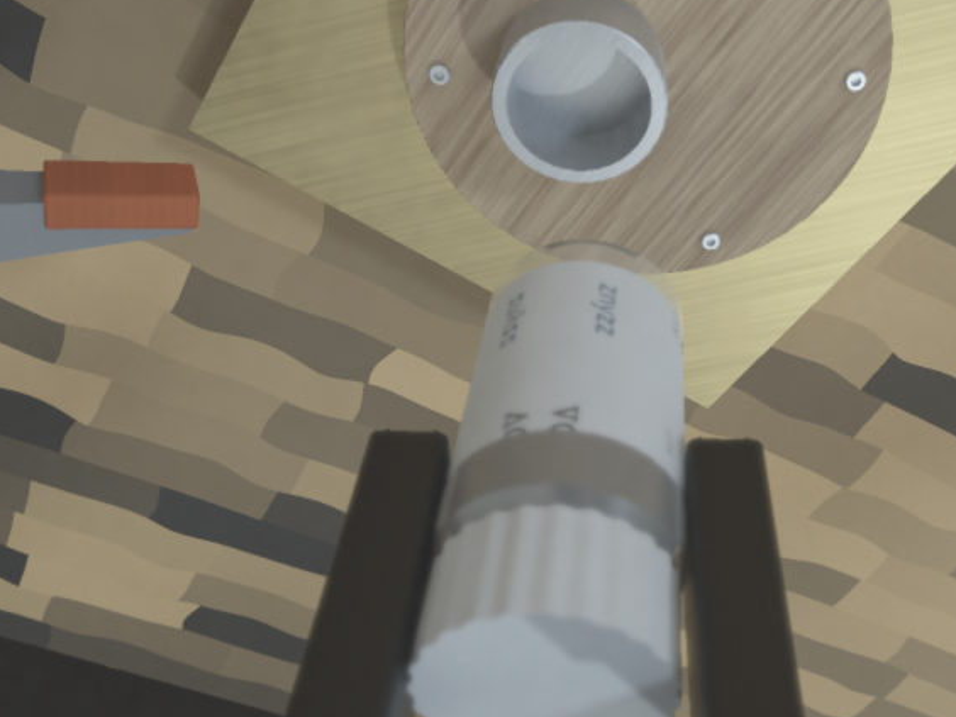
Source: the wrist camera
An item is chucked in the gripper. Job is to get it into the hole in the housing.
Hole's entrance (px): (579, 107)
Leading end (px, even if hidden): (587, 310)
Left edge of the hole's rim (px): (506, 100)
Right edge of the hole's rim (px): (651, 113)
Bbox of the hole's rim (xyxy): [506, 37, 652, 170]
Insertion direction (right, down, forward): [-0.02, -0.57, 0.82]
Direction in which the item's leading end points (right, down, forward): [0.02, -0.58, 0.82]
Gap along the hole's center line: 66.3 mm
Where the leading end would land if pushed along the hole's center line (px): (598, 106)

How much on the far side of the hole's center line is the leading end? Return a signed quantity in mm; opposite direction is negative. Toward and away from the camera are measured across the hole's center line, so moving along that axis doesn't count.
-0.5

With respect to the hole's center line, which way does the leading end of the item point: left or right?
Right

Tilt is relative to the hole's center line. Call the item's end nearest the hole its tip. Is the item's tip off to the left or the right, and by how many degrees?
The right, 2°
